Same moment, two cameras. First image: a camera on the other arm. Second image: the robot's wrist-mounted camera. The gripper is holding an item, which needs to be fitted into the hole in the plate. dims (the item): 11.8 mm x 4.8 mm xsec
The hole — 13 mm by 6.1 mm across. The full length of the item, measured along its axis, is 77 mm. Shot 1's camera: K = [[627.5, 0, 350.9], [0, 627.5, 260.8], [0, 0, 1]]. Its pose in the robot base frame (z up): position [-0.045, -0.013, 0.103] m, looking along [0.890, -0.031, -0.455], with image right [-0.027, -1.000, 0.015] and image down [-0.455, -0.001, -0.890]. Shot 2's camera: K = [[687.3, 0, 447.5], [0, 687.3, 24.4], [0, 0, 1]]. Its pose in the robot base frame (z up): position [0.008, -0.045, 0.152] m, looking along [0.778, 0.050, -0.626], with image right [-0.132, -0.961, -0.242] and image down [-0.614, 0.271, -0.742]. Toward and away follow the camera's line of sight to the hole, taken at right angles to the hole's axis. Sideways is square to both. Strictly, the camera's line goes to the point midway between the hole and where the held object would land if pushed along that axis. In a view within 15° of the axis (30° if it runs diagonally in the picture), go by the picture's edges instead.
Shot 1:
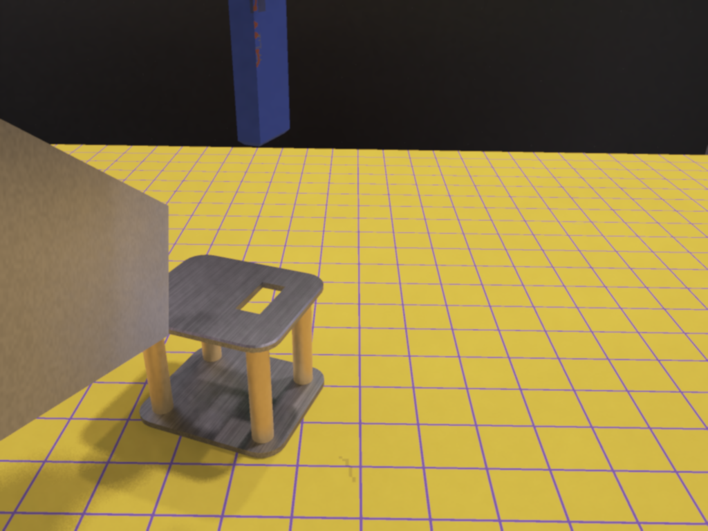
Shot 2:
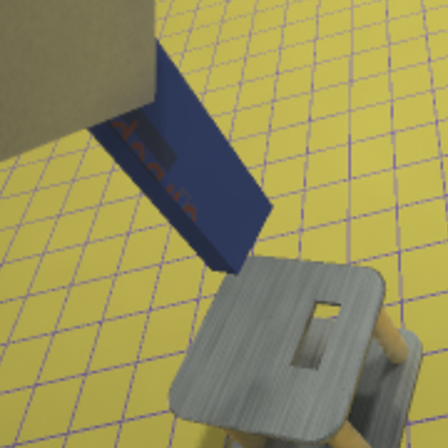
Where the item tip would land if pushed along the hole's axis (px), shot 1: x=273, y=306
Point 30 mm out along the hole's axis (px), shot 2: x=251, y=251
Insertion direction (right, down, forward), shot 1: [-0.02, 0.89, 0.45]
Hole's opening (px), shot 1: x=261, y=297
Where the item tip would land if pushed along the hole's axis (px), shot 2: x=331, y=350
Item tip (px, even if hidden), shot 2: x=245, y=240
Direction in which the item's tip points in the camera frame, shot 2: [0.24, 0.74, 0.63]
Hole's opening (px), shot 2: x=316, y=333
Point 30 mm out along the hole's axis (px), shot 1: x=253, y=171

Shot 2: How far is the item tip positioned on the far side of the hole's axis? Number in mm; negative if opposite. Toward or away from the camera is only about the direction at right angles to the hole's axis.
-5.0

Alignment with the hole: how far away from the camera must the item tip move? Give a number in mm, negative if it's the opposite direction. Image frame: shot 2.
5.0
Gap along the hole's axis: 38.2 mm
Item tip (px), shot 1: x=264, y=138
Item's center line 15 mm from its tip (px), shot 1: x=261, y=58
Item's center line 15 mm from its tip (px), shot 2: x=200, y=182

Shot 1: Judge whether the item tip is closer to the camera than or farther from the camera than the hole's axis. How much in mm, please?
4.4 mm closer

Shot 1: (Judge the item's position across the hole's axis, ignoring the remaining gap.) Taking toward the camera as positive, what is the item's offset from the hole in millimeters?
4.4 mm
